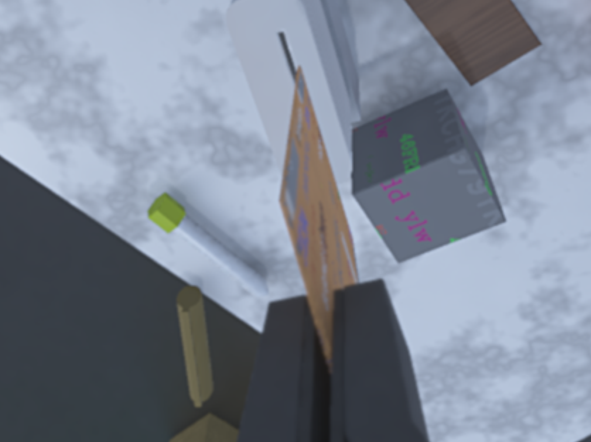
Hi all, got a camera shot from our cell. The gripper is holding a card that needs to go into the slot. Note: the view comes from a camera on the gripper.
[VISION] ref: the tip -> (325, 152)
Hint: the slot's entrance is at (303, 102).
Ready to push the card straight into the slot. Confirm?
Not yet. Swing the card's tail end 20 degrees away from the camera, pivoting on its tip. Roll it 2 degrees clockwise, as seen from its tail end. Move the card 8.1 mm left. Then guide it straight in.
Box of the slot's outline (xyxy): [277, 32, 326, 166]
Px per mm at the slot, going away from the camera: 2.5
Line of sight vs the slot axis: 36 degrees
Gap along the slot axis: 23.2 mm
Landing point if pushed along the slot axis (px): (327, 104)
